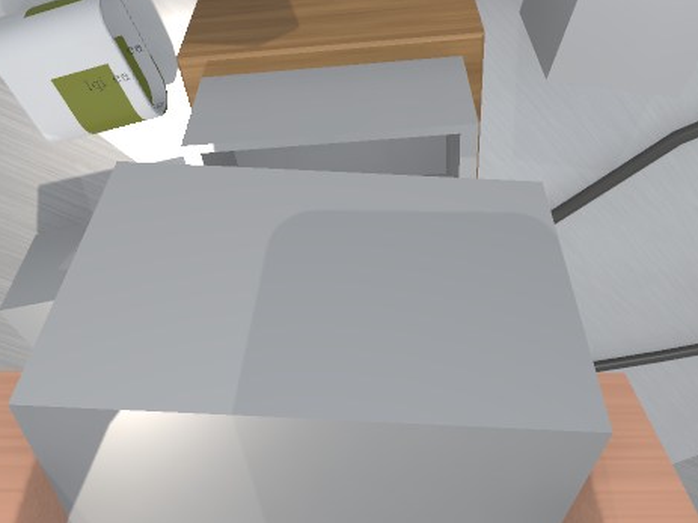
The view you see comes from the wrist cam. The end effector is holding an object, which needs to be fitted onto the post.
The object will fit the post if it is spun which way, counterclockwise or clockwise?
counterclockwise
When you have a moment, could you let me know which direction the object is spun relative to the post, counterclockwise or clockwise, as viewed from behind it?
Clockwise
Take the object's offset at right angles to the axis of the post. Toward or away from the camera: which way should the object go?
Away from the camera
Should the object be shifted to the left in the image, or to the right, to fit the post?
It should be shifted to the right.
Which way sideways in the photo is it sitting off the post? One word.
left
